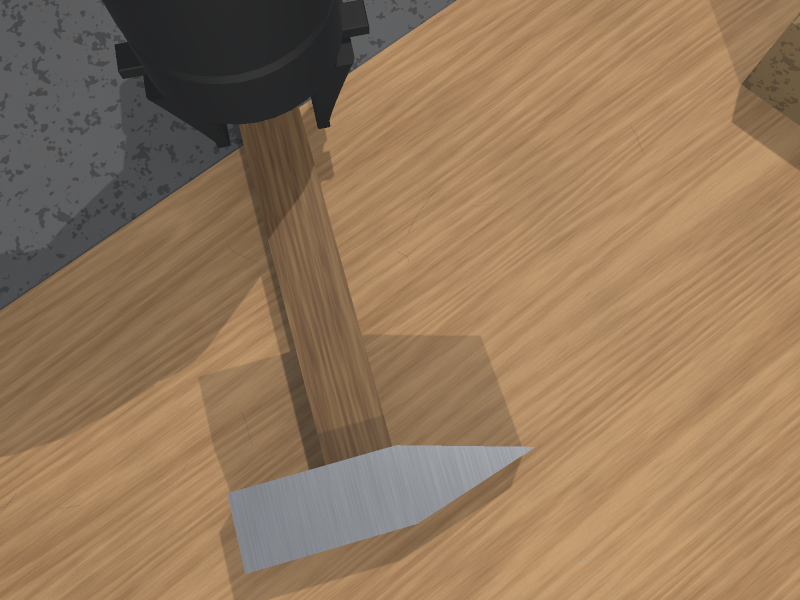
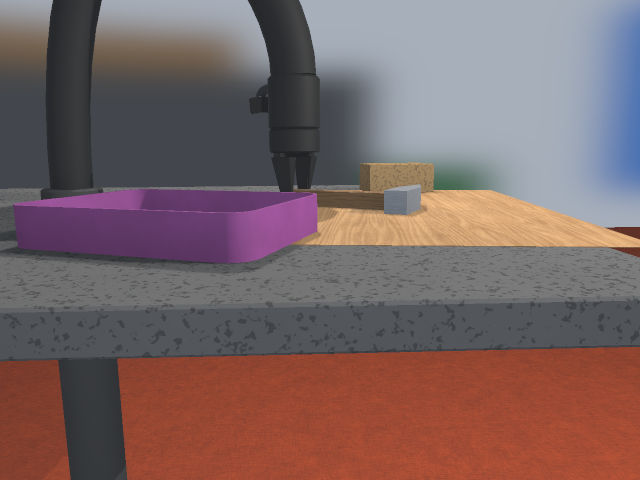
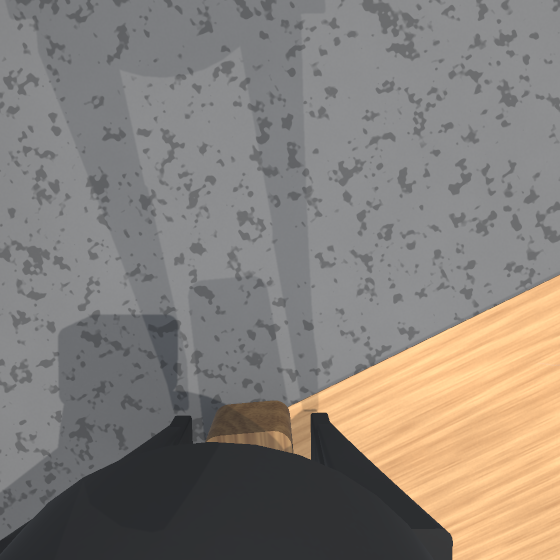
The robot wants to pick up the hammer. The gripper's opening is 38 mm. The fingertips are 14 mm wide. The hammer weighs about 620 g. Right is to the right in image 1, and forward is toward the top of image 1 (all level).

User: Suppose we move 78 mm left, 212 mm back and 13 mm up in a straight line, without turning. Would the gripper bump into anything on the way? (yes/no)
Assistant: yes
